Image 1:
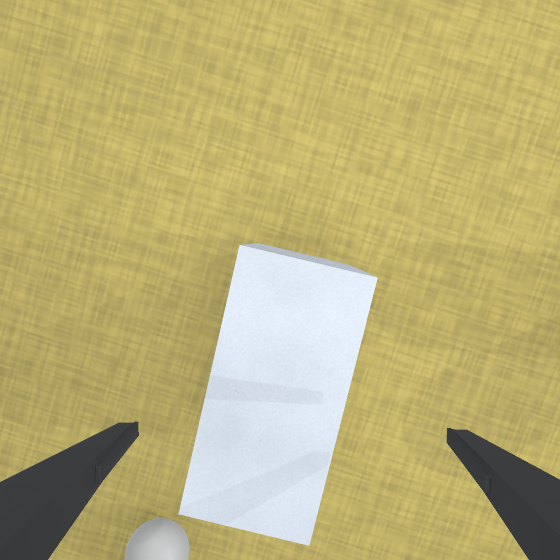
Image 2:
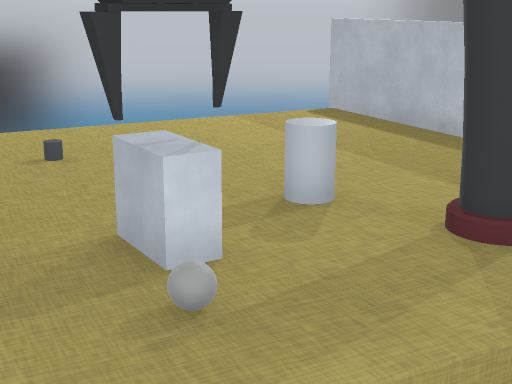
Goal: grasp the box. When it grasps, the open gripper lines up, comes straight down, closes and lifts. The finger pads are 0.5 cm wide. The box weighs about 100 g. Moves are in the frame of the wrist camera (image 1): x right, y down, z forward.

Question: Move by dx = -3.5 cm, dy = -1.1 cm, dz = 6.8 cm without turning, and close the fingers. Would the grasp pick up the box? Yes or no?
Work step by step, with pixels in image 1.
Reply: Open fingertips: (106, 355) and (313, 358)
Their height above the table: 4.1 cm
Way in: a finger hits the box at (321, 385).
Answer: No
